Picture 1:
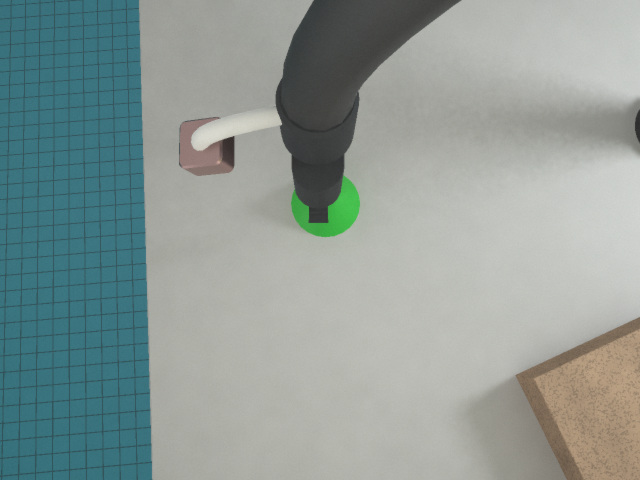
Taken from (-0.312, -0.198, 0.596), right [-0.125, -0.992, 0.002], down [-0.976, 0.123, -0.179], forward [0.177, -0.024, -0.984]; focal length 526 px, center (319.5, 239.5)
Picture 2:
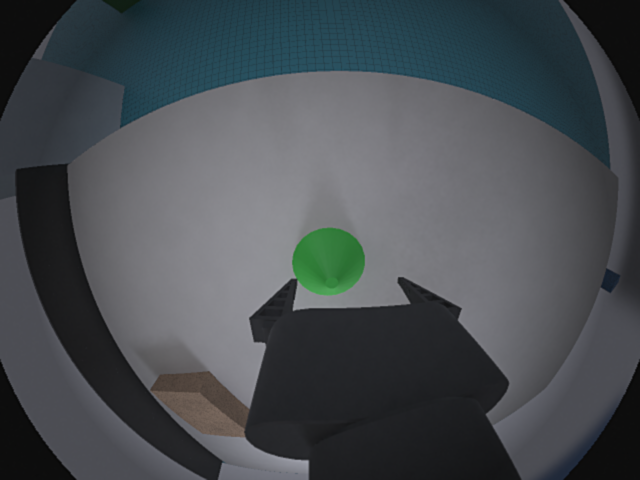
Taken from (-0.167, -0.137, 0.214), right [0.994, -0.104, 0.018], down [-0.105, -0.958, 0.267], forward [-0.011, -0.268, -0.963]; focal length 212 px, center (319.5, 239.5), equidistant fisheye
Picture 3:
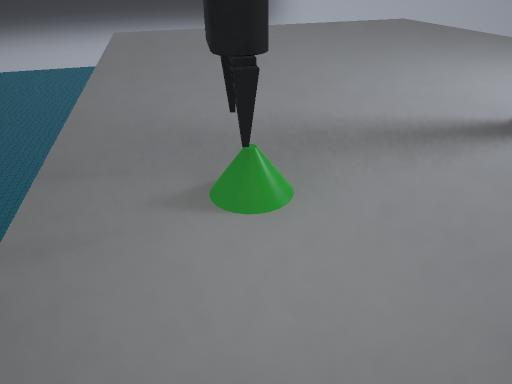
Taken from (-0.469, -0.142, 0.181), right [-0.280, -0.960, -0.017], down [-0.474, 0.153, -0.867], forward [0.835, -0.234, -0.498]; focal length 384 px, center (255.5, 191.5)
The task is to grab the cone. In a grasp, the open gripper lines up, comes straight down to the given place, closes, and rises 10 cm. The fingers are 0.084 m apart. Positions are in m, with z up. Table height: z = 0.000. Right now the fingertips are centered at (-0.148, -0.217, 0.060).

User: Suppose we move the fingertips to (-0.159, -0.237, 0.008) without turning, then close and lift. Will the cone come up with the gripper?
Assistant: No

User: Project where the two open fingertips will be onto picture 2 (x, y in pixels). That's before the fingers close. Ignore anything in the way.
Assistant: (294, 277) and (371, 277)

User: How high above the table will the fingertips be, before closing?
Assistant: 0.008 m
